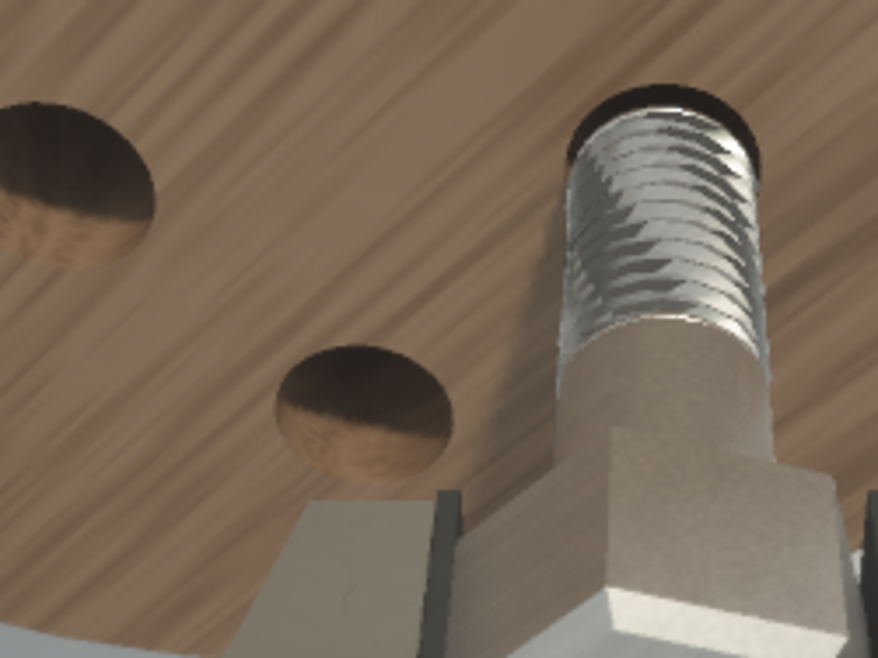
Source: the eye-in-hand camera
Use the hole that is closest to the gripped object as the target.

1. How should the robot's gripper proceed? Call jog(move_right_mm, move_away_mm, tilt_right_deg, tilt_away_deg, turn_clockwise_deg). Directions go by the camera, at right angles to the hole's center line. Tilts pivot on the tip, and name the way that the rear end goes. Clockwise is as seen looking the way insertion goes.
jog(0.1, -0.1, 0, 0, 0)
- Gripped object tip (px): x=661, y=184
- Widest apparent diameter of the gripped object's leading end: 183 px
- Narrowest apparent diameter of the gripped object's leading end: 156 px
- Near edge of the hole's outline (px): x=661, y=83
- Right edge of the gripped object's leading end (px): x=753, y=183
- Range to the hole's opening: 13.1 cm
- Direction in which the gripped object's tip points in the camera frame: [0.00, -0.68, 0.74]
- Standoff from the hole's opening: 1 mm
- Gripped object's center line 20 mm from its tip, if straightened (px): x=664, y=381
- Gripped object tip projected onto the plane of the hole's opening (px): x=661, y=172
